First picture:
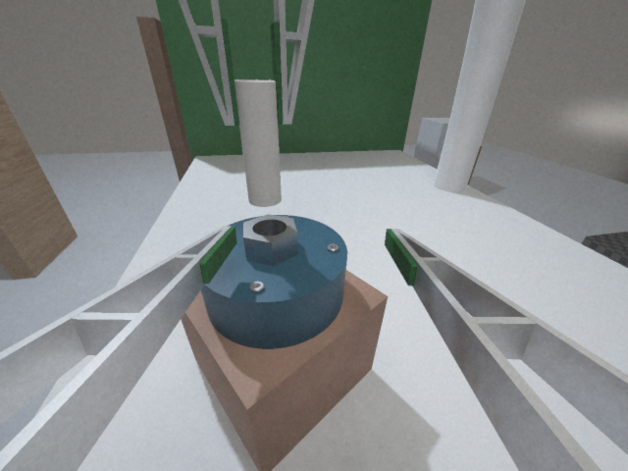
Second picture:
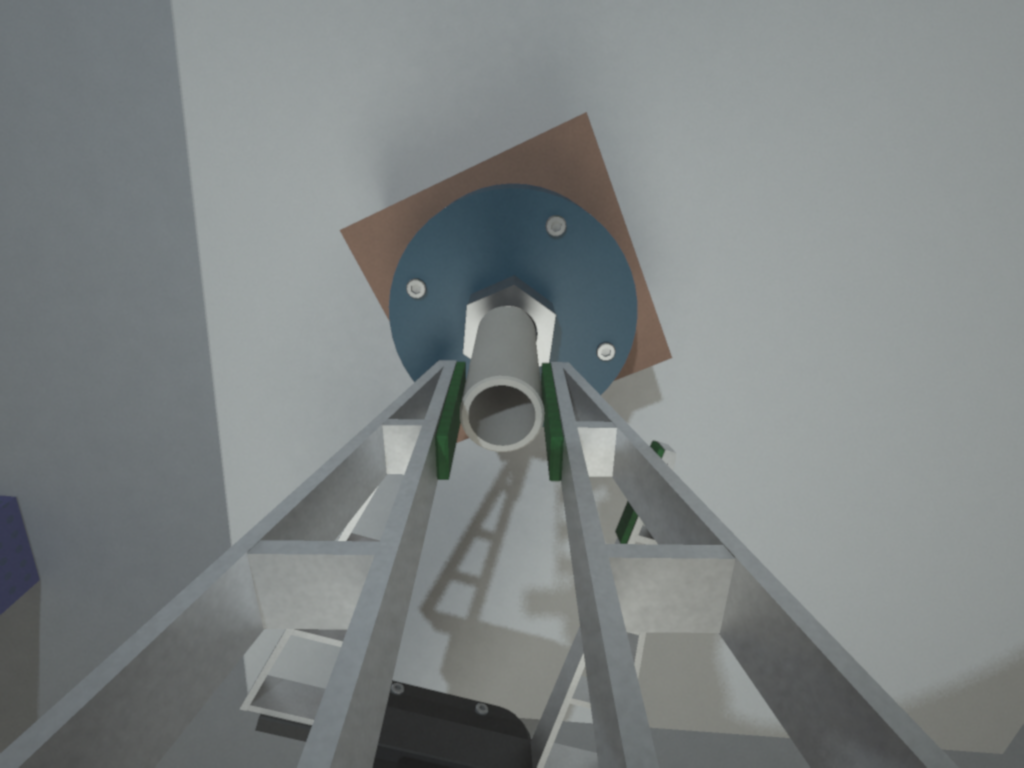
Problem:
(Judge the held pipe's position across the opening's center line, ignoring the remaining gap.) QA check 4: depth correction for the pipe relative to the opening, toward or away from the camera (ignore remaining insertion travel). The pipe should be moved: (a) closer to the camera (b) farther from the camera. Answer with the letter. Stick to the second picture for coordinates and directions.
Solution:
b
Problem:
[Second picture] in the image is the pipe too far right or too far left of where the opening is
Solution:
too far left
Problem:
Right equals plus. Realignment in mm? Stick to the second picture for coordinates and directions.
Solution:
0.7 mm
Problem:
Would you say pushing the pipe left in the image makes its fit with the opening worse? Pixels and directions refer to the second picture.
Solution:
Yes
